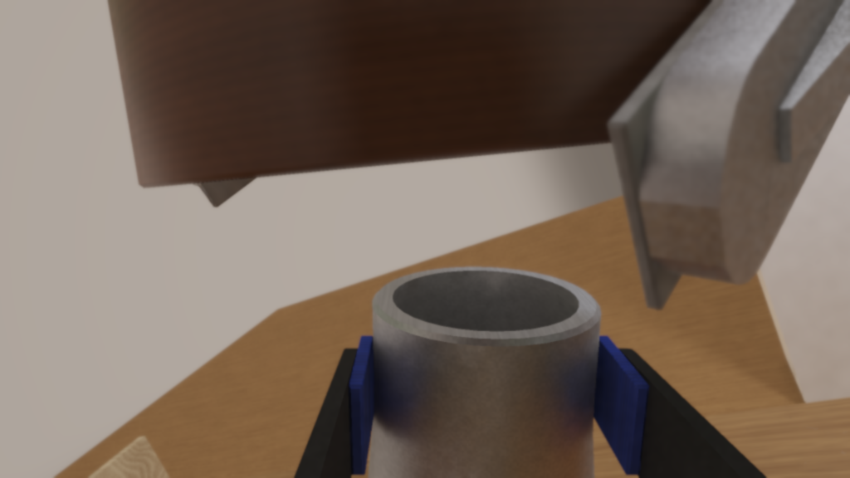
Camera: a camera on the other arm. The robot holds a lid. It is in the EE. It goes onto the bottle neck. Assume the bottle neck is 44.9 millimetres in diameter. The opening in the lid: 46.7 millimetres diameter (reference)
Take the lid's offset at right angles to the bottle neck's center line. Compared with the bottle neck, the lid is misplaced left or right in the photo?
Left

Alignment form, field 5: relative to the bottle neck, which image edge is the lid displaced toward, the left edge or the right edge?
Left edge

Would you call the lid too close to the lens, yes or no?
Yes

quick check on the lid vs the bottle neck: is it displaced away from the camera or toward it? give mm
toward the camera, 53 mm

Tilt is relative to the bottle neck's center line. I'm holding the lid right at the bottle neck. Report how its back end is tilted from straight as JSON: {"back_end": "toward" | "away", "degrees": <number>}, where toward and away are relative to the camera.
{"back_end": "away", "degrees": 4}

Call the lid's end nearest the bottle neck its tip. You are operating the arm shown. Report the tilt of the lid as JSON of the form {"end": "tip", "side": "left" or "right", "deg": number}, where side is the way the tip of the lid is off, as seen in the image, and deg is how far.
{"end": "tip", "side": "right", "deg": 6}
